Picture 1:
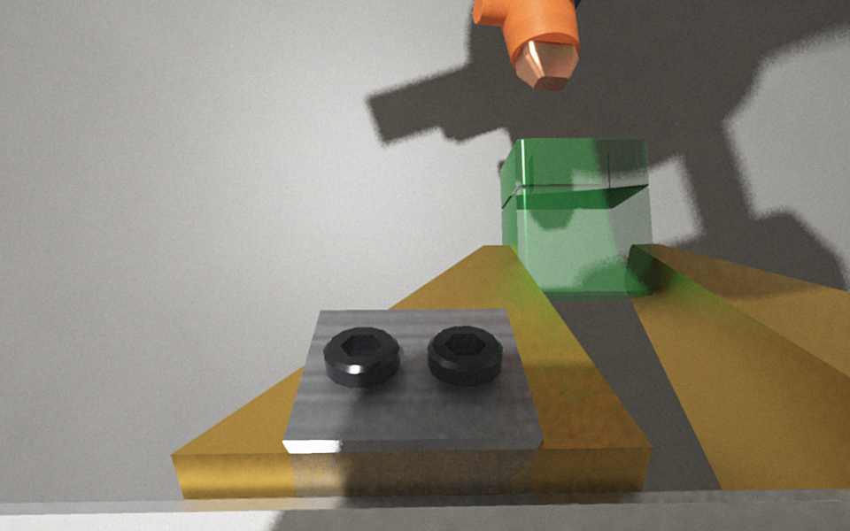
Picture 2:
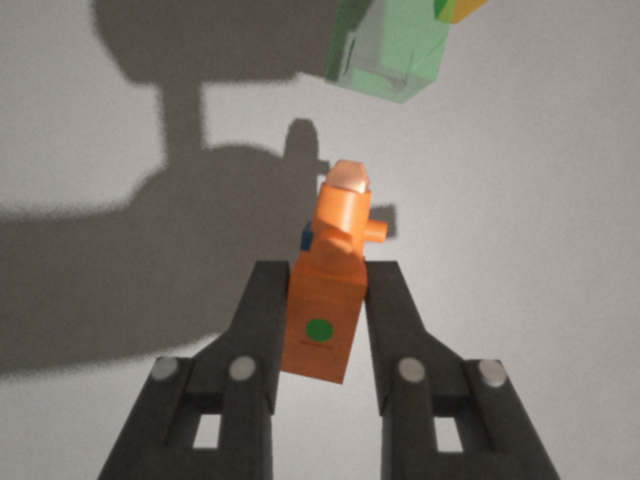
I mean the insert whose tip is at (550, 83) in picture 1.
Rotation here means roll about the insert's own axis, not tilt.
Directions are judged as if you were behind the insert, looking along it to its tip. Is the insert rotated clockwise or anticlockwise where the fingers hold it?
anticlockwise
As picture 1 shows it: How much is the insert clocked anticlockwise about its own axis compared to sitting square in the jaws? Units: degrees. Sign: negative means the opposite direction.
-6.1
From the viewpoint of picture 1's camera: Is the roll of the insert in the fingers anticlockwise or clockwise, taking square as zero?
clockwise
